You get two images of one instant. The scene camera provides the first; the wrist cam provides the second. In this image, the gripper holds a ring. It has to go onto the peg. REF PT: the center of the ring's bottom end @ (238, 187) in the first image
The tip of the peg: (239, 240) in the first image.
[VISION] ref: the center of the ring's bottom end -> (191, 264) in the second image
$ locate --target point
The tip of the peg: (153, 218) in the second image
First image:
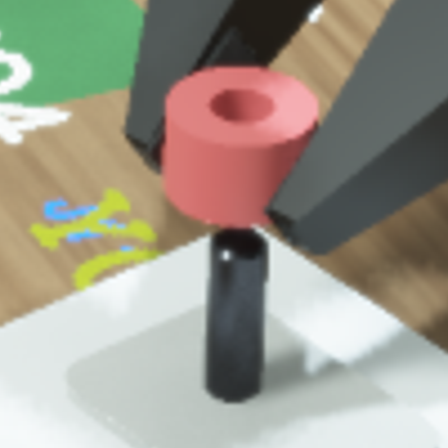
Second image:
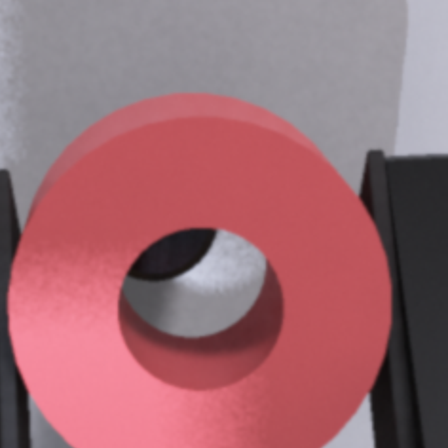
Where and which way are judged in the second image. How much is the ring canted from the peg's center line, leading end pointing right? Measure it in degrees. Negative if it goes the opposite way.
0

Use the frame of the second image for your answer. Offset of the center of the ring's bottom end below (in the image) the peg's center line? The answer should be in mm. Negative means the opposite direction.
2
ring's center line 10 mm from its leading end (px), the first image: (241, 129)
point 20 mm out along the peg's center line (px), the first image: (244, 124)
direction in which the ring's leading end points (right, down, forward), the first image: [-0.04, 0.80, 0.60]
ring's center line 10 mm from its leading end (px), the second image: (198, 295)
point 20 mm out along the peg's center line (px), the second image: (160, 275)
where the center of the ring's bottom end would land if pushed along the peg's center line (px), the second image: (187, 244)
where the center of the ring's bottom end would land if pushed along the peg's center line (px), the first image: (236, 229)

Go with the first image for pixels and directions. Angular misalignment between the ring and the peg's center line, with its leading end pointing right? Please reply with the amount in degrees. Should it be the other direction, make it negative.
0
